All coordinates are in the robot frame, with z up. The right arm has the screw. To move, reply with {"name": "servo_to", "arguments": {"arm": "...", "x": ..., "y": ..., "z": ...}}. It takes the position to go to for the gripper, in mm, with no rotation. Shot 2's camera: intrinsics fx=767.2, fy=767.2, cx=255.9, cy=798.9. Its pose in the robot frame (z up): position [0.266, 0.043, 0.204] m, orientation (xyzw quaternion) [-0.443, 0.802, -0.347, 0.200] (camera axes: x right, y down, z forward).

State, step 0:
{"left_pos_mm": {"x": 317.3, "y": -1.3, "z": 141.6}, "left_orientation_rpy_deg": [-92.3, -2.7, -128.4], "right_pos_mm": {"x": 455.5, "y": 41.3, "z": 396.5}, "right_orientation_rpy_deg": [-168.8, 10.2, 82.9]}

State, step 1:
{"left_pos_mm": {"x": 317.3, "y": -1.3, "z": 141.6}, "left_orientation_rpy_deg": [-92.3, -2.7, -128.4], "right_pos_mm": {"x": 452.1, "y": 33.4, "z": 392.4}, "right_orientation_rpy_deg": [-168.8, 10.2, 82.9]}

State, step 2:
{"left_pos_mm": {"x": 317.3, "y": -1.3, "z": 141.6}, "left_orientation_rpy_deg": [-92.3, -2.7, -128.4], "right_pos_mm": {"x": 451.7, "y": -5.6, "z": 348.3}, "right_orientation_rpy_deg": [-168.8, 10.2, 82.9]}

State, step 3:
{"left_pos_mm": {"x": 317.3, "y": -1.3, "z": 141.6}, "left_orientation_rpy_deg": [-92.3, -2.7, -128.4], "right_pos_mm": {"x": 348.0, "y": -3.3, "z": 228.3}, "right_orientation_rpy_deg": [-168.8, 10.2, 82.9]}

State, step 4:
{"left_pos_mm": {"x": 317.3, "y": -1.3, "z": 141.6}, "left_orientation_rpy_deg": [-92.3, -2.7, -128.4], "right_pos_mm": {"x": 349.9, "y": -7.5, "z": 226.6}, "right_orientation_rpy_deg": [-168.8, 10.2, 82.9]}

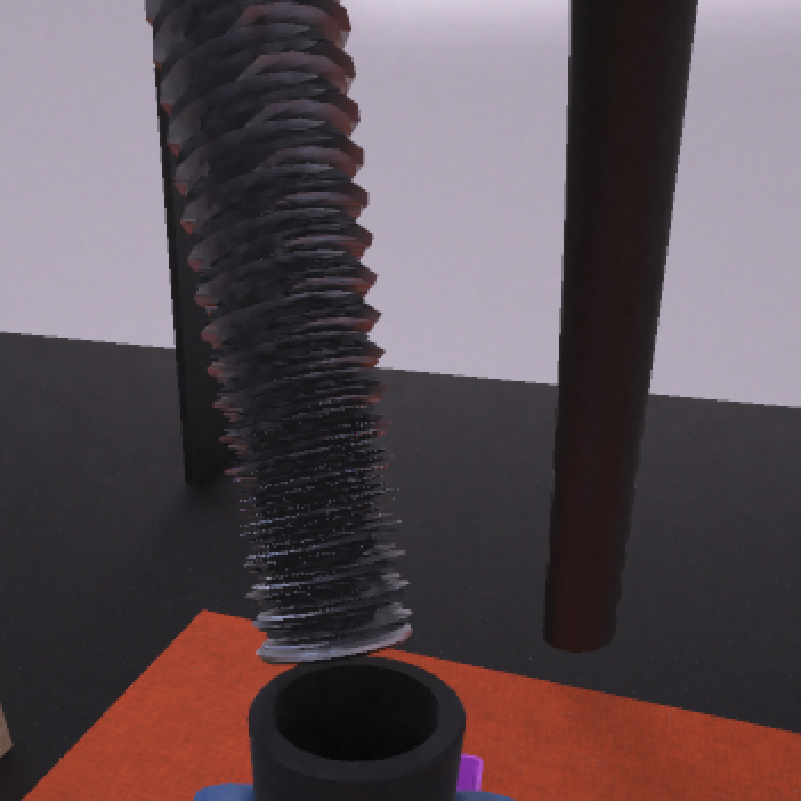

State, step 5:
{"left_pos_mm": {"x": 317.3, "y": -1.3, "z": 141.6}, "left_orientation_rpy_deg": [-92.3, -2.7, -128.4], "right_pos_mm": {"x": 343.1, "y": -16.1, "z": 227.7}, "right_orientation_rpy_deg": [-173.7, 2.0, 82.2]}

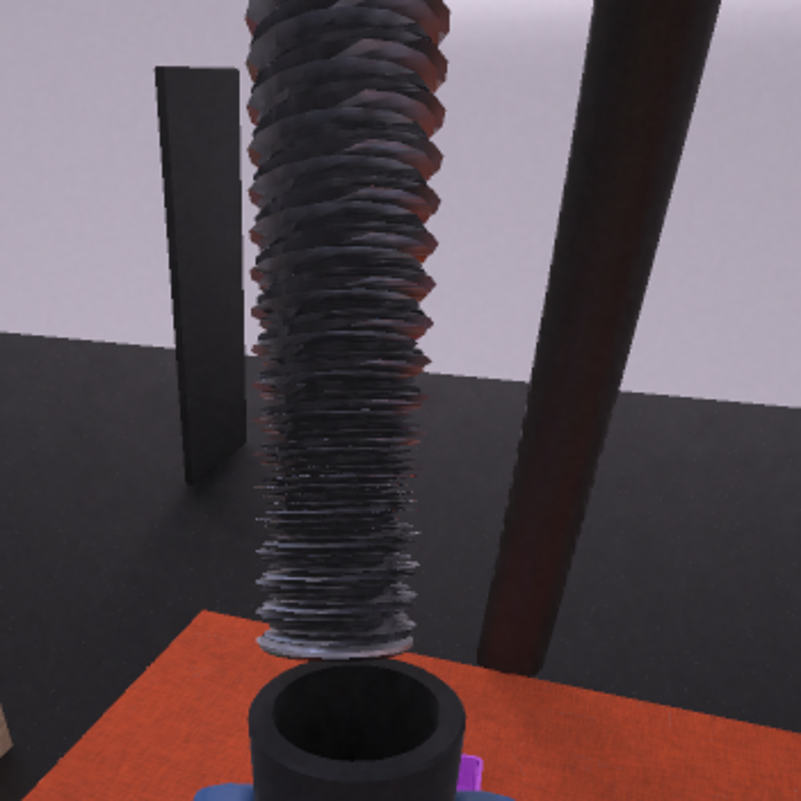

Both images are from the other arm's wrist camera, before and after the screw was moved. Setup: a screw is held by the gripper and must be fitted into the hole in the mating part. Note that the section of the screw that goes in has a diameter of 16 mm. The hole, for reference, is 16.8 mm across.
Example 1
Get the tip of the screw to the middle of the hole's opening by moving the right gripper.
{"name": "servo_to", "arguments": {"arm": "right", "x": 338.4, "y": -15.5, "z": 223.2}}

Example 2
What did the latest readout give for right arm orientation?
[-173.7, 2.0, 82.2]

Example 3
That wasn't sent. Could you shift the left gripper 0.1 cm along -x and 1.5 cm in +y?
{"name": "servo_to", "arguments": {"arm": "left", "x": 316.3, "y": 13.7, "z": 141.6}}
